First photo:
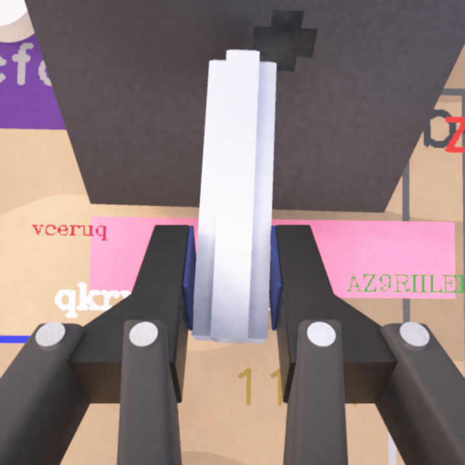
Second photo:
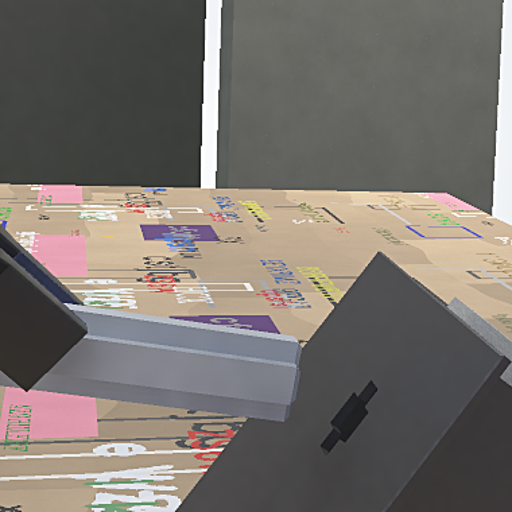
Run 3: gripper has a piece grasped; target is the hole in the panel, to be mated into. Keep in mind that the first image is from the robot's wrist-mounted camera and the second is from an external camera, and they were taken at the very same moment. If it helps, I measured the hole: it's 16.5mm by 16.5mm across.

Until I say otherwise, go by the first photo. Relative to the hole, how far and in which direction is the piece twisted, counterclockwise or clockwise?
It's twisted 2° counterclockwise.

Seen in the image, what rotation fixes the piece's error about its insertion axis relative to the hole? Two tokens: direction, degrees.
clockwise 2

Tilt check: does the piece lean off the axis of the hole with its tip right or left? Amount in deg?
right, 6°

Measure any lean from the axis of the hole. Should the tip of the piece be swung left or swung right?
It should be swung left.

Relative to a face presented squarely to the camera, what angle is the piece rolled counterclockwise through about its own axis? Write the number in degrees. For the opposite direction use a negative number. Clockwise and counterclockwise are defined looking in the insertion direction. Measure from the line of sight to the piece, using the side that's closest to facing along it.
+1

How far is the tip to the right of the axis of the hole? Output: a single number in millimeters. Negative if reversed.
-11

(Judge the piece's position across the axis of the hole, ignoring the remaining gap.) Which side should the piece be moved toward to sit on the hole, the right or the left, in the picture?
right

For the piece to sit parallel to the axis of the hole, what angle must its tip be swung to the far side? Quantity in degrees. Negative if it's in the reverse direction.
+27

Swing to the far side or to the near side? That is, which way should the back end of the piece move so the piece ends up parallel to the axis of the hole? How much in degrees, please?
near side, 27°
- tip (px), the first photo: [242, 67]
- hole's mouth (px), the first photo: [284, 42]
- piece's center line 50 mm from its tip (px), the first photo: [233, 265]
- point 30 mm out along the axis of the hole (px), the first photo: [293, 110]
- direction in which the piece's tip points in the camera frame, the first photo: [0.05, -0.98, 0.20]
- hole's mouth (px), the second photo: [348, 417]
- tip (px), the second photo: [293, 379]
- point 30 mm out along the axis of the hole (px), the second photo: [227, 331]
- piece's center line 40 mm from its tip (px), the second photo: [89, 351]
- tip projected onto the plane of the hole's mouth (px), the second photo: [335, 409]
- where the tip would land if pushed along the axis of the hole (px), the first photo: [242, 45]
